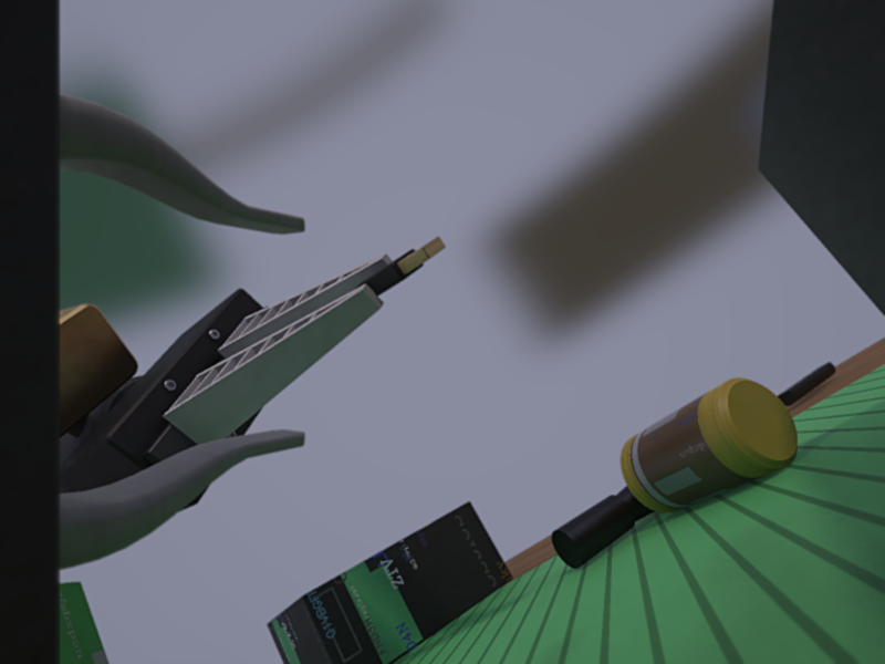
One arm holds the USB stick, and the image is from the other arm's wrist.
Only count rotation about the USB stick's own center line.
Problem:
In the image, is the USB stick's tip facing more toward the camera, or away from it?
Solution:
toward
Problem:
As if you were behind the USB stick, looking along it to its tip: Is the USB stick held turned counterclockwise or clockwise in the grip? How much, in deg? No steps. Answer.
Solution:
16° counterclockwise
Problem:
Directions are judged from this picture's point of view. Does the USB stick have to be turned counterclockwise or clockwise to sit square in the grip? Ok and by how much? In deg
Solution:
16° counterclockwise
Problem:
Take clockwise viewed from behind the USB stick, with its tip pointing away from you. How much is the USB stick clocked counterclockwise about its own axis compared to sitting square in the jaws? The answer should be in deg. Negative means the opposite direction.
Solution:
16
